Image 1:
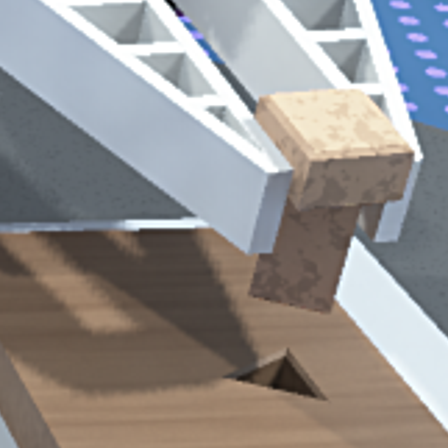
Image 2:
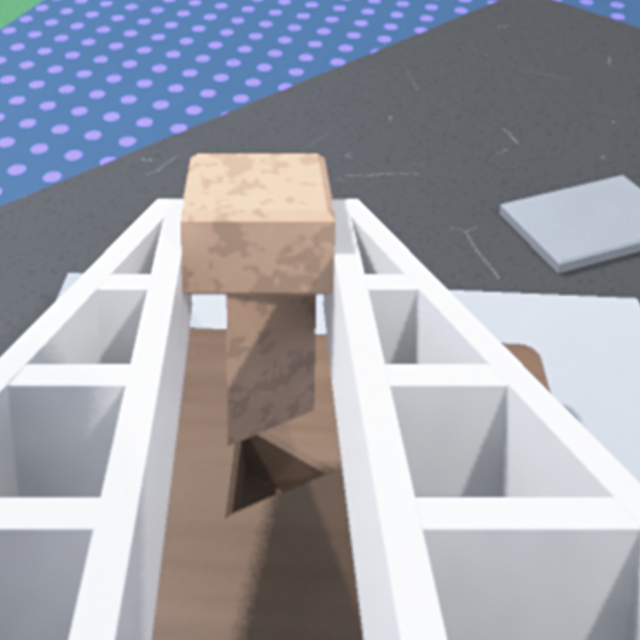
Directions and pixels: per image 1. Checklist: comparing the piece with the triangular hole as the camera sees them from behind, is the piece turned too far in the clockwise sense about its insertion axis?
No
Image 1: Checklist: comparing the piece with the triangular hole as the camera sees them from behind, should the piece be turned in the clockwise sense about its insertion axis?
Yes
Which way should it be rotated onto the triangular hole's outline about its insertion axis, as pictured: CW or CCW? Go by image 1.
CW
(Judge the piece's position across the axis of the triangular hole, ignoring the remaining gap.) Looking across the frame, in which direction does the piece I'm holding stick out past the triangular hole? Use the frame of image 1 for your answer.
To the left.
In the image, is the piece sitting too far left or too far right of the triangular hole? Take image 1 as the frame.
Left
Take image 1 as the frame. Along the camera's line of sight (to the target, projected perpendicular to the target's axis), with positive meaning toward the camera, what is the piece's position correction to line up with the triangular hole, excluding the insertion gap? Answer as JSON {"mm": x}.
{"mm": 3}
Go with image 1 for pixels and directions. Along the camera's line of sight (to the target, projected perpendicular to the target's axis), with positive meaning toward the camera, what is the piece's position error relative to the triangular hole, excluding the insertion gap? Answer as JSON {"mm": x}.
{"mm": -3}
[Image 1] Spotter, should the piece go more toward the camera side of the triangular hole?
Yes
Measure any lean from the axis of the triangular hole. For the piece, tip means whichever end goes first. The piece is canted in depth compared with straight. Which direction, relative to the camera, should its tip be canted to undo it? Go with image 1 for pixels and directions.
Toward the camera
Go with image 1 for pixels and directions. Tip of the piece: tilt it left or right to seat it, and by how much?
Right by 4°
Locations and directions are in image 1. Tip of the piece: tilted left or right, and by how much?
Left by 4°
